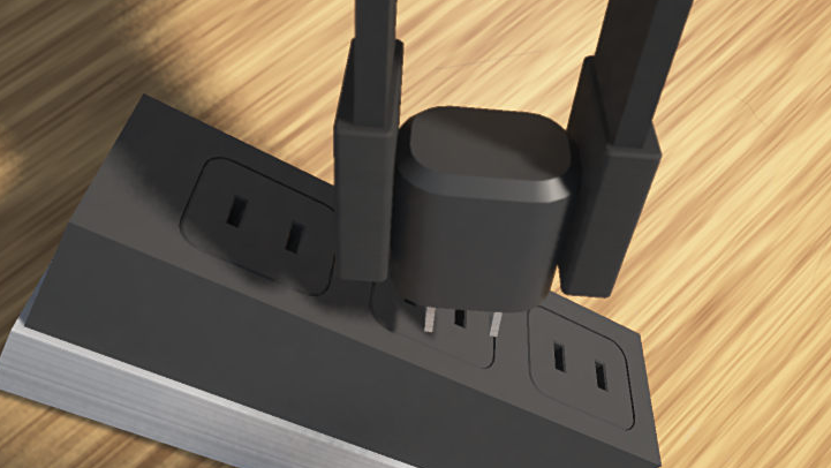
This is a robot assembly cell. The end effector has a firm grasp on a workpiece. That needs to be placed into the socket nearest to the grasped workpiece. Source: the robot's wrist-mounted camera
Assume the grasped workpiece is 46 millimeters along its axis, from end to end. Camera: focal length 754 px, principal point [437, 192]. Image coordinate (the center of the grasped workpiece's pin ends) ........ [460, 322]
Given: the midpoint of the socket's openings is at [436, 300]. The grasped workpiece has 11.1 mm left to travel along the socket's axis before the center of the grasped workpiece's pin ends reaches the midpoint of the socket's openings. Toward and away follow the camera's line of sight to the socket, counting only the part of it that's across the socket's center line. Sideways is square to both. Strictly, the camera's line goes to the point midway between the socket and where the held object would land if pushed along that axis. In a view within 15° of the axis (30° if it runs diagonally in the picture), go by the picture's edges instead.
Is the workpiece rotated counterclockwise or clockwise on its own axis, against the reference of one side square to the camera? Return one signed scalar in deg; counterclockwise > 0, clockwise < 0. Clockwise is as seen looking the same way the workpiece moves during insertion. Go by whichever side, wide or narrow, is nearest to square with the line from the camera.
7

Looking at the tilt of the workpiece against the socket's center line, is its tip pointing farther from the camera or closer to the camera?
farther

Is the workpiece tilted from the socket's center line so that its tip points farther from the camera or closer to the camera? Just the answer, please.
farther

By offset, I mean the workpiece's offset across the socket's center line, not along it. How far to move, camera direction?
11 mm away from the camera.

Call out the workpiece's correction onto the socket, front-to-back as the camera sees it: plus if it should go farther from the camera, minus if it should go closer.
+11 mm
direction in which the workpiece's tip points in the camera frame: [-0.08, 0.73, 0.68]
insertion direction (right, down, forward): [-0.54, 0.59, 0.60]
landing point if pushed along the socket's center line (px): [430, 348]
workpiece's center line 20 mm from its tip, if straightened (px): [521, 268]
